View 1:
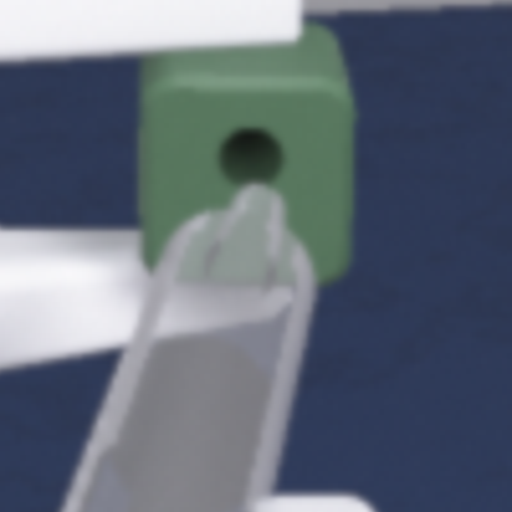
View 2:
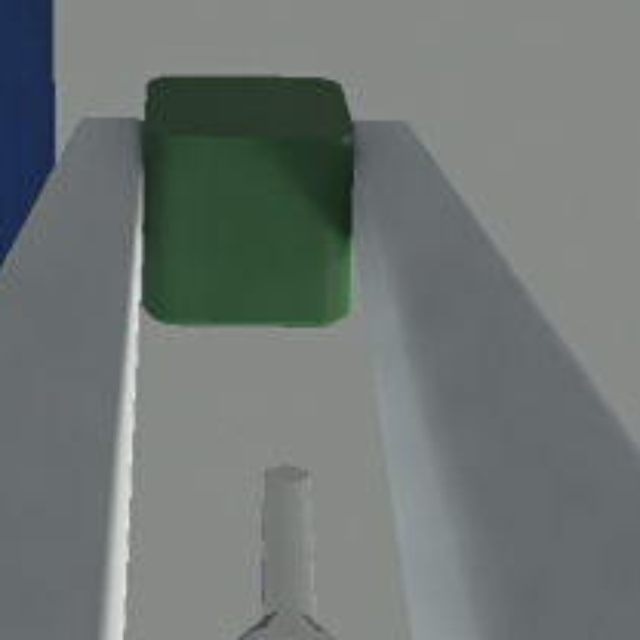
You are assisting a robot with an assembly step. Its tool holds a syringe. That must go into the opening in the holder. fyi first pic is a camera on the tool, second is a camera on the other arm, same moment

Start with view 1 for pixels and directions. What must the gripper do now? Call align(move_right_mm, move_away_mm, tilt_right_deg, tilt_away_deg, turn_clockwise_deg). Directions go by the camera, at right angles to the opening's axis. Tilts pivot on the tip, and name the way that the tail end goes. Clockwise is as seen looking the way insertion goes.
align(0.0, 2.1, 8, 2, 0)
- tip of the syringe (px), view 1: (257, 210)
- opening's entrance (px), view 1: (250, 158)
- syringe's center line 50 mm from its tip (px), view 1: (186, 450)
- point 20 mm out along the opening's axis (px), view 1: (261, 236)
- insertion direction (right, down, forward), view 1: [0.09, -0.23, 0.97]
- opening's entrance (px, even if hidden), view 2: (269, 286)
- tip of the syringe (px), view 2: (286, 474)
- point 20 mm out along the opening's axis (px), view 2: (265, 477)
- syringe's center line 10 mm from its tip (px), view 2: (287, 575)
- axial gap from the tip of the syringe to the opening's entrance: 19.5 mm
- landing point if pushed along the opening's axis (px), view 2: (289, 288)
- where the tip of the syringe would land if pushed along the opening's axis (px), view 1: (247, 136)
